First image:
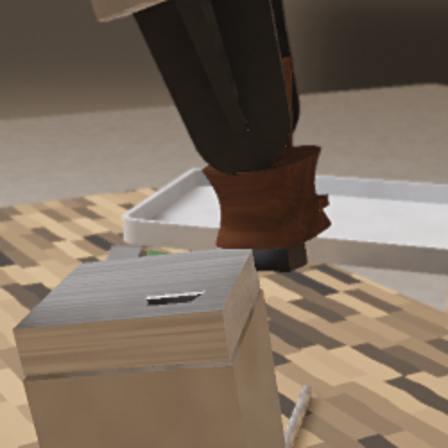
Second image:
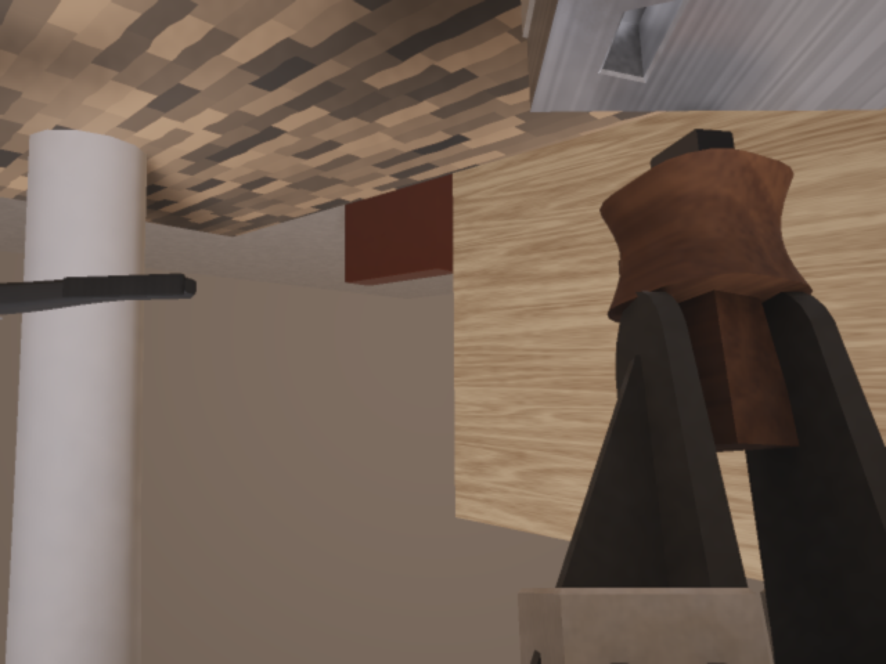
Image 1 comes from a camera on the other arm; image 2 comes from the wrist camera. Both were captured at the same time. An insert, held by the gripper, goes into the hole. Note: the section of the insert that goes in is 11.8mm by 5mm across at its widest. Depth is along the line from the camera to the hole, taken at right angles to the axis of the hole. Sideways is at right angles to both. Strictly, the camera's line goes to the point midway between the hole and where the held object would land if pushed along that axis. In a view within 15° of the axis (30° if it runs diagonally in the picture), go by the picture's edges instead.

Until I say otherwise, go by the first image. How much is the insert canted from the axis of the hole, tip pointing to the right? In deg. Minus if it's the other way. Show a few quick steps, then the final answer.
Tip at [278, 268]
20 mm back along its center line: [263, 176]
If it were straight, that would be at [266, 175]
The difference has a component of 2.4 px to the left
At about 4.85 px/mm, that's 2.4 / 4.85 = 0.5 mm
Its rear end leans asin(0.5 / 20) = 1° that way, so its tip points to the right
Answer: 1
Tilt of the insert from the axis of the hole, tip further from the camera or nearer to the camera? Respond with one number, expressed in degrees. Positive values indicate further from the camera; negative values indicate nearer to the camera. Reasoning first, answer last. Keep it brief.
If it were straight, the insert would be seen about 73° from end-on
It's seen about 73° from end-on
Its rear end leans 73 - 73 = 0°
Answer: 0
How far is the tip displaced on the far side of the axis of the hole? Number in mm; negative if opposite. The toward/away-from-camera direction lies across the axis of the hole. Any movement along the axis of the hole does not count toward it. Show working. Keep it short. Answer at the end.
The first image: tip at [278, 268], hole at [171, 299]
The second image: tip at [685, 147], hole at [637, 44]
Let g be the gap along the axis, d the offset away from the first image's camera, and s the offset to the right in the first image
s ≈ 23.4 mm
In the first image it looks 2.4 mm out along the axis: 0.95 g + 0.3 d - 0.02 s = 2.4
In the second image it looks 4.9 mm across the axis (right is positive): 0.99 d - 0.15 s = 4.9
Solving: g = 0.3 mm, d = 8.5 mm
Answer: 8.5
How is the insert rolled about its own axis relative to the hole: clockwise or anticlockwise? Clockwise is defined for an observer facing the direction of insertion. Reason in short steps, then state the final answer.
Across its tip, its midline runs from [257, 267] to [300, 268]
Matched to the hole, that would run from [254, 271] to [303, 264]
So it's rolled about 24° clockwise
Answer: clockwise
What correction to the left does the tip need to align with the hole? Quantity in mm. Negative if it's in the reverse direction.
23.4
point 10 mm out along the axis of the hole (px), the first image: [163, 252]
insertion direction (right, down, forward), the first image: [0.16, 0.91, 0.39]
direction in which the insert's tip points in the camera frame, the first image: [0.19, 0.90, 0.39]
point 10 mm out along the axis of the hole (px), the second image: [645, 126]
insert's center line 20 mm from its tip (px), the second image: [700, 280]
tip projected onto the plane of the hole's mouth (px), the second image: [684, 146]
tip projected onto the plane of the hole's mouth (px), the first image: [278, 269]
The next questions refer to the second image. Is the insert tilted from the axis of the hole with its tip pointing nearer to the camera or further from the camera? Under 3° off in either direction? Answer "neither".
neither
